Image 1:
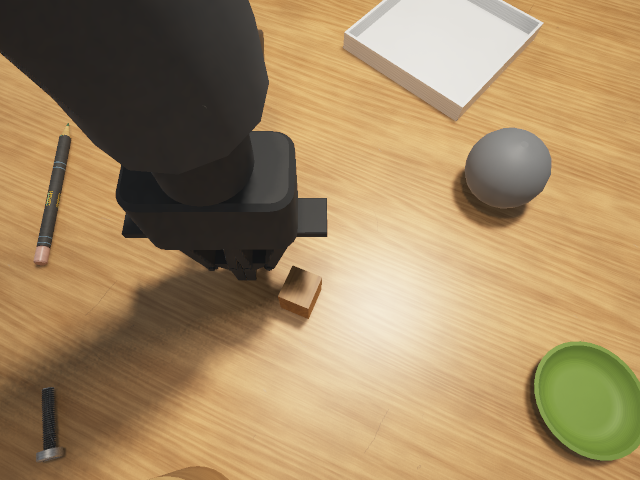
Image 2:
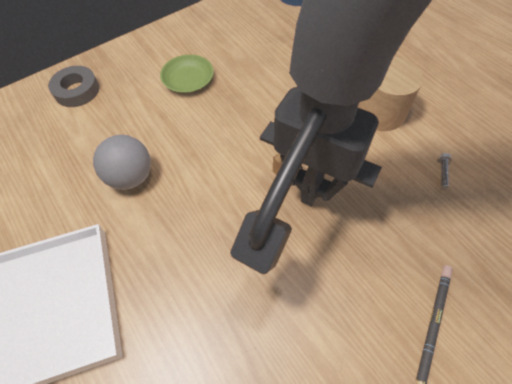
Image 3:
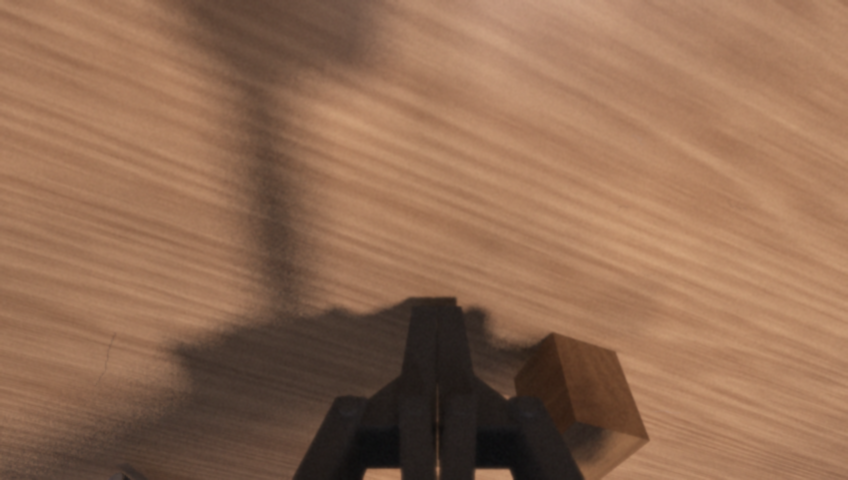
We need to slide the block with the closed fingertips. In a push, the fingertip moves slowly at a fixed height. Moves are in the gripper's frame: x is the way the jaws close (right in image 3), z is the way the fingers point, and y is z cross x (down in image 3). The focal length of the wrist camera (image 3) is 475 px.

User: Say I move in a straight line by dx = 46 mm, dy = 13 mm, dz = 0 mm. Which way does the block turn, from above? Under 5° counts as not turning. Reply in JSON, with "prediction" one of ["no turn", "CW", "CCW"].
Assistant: {"prediction": "CW"}
